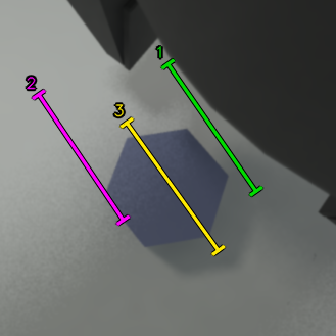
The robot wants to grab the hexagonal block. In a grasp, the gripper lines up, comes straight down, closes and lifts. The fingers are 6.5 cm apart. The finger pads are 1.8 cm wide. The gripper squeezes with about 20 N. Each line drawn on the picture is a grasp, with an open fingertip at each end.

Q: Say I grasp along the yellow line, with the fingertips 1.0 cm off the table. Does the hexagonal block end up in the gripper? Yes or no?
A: Yes
